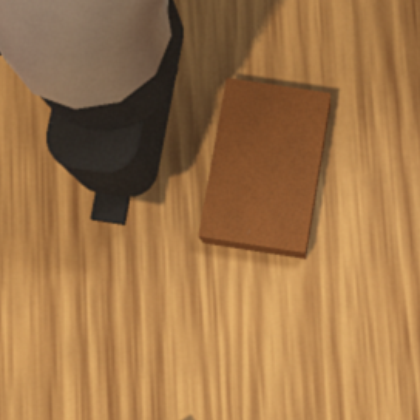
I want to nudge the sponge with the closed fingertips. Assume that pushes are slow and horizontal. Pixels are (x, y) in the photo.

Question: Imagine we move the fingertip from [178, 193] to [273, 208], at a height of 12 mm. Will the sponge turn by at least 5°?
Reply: Yes.
